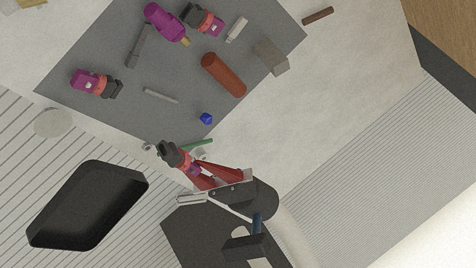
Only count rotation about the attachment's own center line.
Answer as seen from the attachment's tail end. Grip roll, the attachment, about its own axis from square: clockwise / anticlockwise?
clockwise
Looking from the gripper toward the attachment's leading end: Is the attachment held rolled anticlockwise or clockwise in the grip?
clockwise
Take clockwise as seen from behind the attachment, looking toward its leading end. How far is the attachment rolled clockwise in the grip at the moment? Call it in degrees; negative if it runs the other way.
31
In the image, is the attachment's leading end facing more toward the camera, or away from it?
toward
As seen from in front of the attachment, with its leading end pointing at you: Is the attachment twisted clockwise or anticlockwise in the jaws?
anticlockwise
